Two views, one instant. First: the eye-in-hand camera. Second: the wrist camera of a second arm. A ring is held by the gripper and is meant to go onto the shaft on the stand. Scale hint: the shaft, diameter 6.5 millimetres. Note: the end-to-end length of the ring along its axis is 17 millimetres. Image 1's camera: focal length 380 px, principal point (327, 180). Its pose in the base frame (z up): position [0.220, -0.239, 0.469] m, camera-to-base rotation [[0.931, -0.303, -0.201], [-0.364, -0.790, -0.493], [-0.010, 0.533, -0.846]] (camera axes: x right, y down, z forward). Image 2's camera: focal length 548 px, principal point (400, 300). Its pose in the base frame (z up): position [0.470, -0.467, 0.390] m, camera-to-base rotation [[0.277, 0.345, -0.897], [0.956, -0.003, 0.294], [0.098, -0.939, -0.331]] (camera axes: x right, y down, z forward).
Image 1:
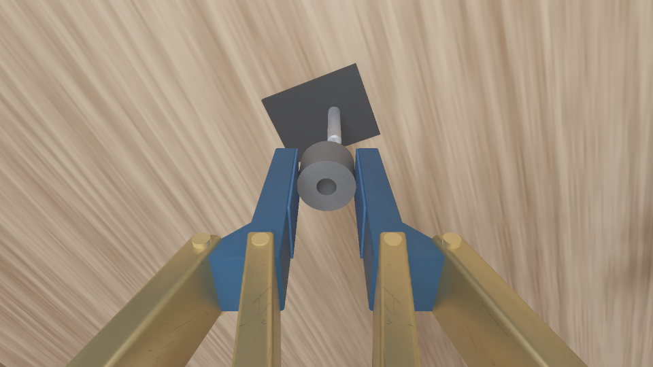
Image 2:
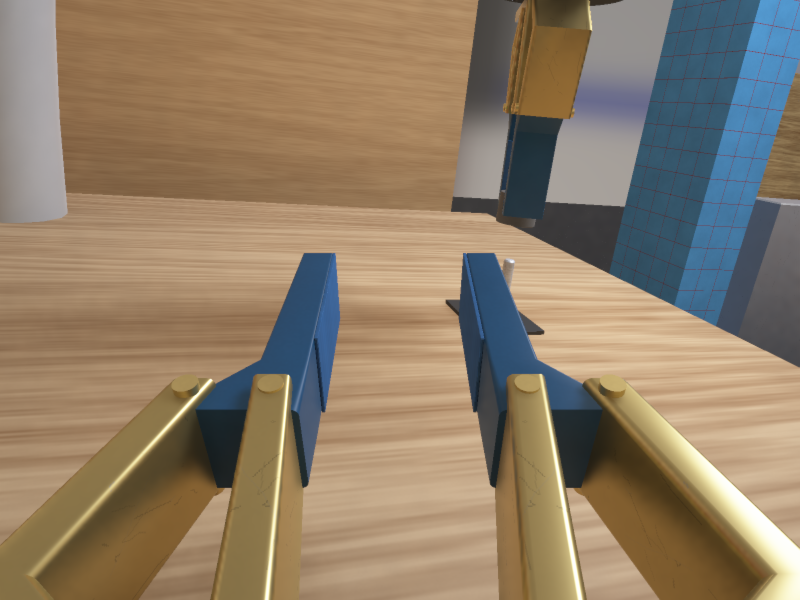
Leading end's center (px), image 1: (327, 165)
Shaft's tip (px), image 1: (334, 142)
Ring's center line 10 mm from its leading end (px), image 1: (326, 177)
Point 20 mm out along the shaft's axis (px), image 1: (334, 163)
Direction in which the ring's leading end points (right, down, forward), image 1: [0.02, -0.51, 0.86]
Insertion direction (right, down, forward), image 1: [0.01, -0.53, 0.85]
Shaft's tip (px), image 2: (509, 259)
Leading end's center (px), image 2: (514, 223)
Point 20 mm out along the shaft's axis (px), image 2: (515, 225)
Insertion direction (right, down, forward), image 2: [-0.10, 0.94, 0.33]
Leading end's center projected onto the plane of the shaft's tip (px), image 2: (508, 258)
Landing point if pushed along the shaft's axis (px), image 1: (327, 142)
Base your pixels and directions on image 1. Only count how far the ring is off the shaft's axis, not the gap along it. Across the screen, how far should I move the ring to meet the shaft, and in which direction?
3.0 mm to the right
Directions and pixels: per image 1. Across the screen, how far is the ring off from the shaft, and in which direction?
3.0 mm to the left
